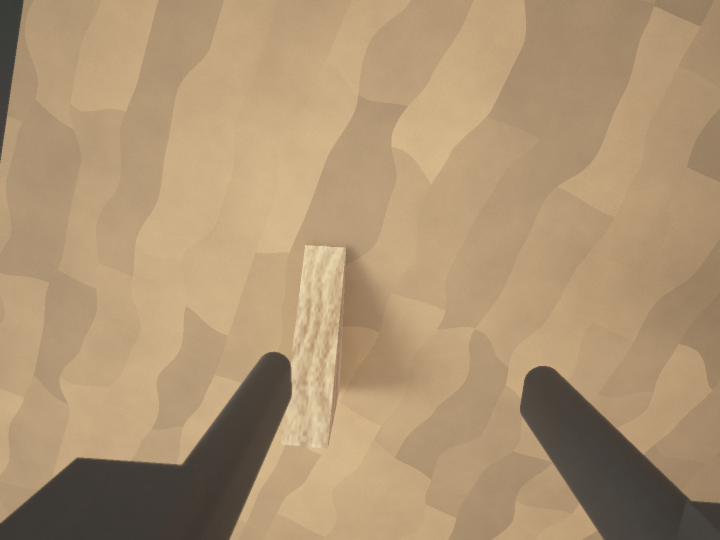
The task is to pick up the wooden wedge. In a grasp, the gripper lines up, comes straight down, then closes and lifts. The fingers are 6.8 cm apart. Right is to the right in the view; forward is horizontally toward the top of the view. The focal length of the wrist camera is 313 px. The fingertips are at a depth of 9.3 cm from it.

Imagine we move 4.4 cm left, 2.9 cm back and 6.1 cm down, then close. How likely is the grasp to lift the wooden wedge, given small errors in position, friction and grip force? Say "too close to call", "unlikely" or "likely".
too close to call

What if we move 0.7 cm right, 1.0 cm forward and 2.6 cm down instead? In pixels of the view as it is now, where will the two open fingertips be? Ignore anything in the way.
(328, 317) and (512, 325)

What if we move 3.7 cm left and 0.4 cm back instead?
(175, 386) and (393, 399)
